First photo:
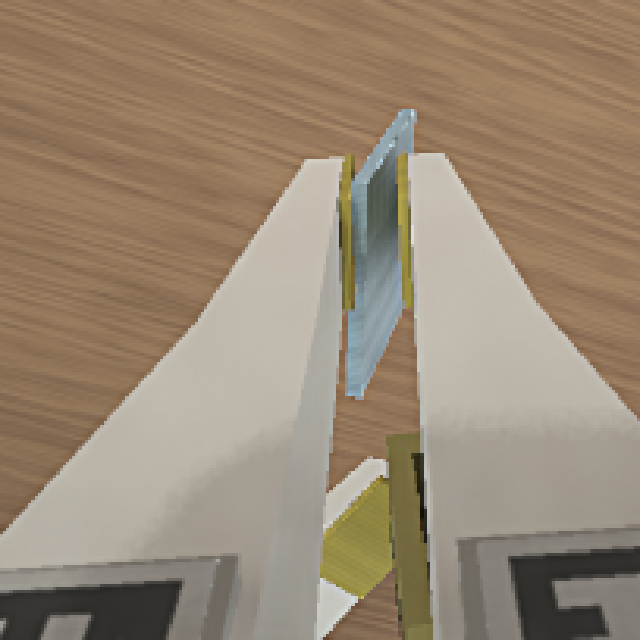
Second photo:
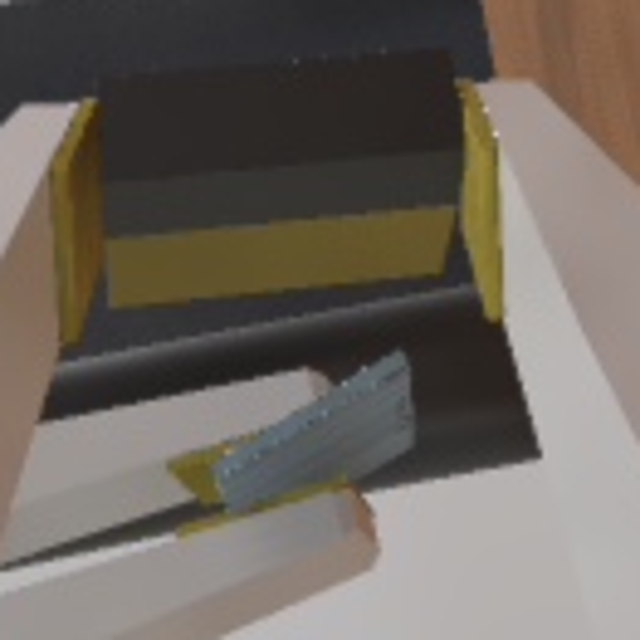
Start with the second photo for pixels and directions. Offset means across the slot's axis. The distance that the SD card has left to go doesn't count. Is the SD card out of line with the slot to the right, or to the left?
right

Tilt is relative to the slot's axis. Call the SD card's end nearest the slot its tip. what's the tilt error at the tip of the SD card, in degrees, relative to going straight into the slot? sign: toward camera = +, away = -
+6.4°

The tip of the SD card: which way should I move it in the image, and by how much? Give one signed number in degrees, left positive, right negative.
-6.2°

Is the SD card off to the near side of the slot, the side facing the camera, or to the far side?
near
